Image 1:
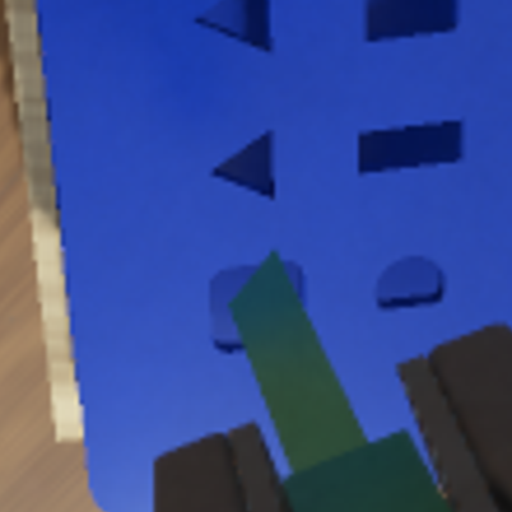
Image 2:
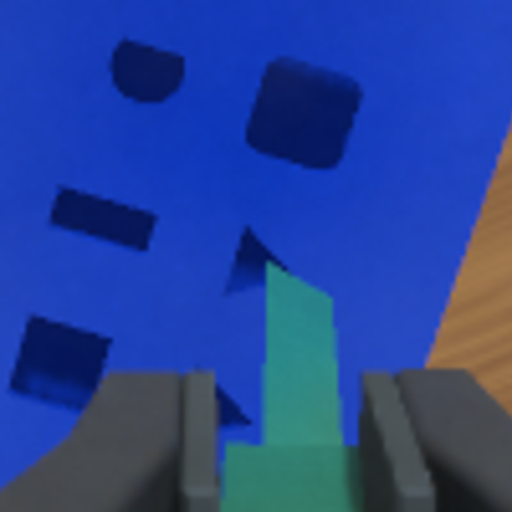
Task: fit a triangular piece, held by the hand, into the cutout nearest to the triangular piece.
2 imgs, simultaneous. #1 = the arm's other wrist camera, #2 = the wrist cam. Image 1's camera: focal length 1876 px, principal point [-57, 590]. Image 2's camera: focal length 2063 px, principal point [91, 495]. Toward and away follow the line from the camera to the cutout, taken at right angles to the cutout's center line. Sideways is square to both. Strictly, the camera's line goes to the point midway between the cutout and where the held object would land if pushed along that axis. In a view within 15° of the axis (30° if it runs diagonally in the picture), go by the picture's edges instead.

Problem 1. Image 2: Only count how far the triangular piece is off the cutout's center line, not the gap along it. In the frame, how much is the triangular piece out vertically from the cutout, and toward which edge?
2.0 mm, toward the top edge
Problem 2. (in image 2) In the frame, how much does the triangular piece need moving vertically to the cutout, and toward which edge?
2.0 mm, toward the bottom edge
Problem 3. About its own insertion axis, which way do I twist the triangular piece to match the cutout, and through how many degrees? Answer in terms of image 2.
Clockwise, through 17 degrees.
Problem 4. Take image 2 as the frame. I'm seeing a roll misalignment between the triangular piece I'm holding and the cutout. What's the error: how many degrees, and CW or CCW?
17° CCW
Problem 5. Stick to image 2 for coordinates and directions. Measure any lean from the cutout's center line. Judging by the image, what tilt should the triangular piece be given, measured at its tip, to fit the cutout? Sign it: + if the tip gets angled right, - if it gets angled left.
-2°
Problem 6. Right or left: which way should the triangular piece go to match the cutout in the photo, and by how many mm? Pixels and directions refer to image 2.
Left, 2.7 mm
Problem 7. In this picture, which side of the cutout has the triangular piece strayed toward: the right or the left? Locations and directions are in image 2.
It has strayed toward the right.
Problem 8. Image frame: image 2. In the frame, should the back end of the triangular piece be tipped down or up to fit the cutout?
up
